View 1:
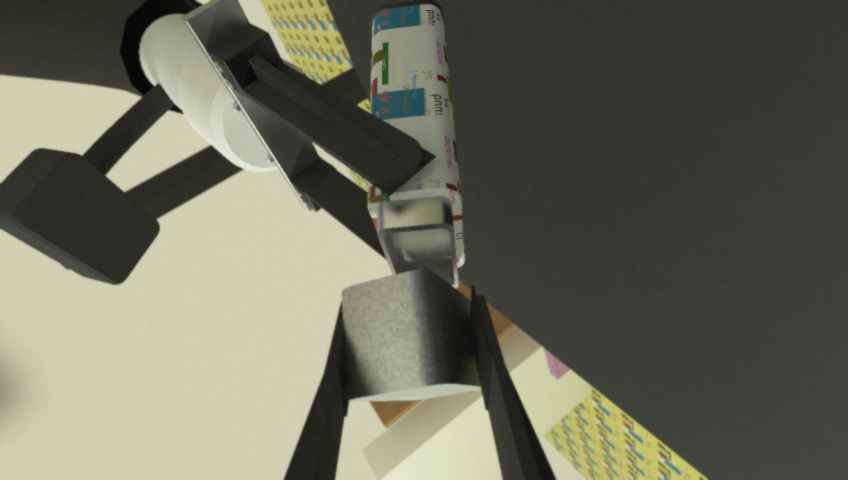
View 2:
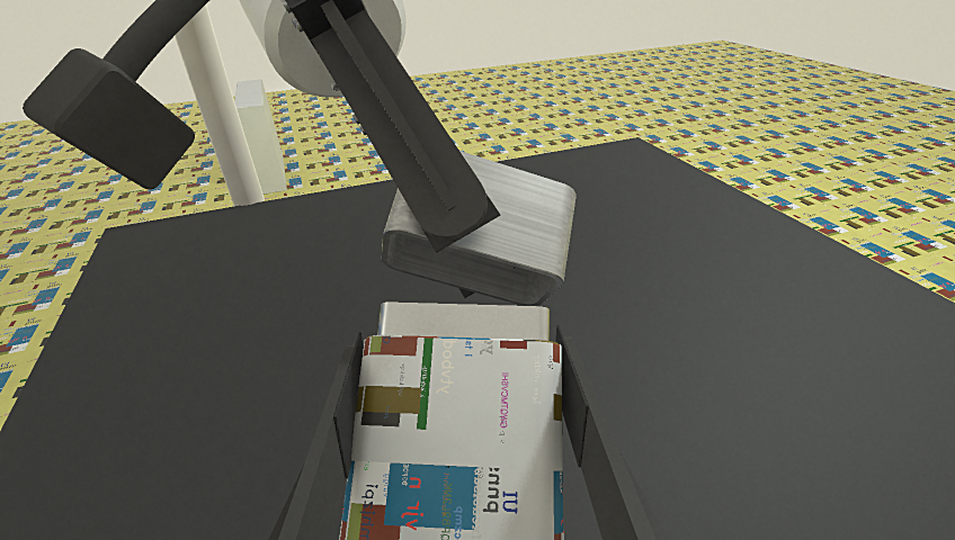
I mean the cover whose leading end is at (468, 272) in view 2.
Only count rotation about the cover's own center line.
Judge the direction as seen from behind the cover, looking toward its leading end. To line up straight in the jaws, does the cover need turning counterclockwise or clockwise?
clockwise
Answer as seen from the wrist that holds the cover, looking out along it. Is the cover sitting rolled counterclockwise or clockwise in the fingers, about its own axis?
counterclockwise
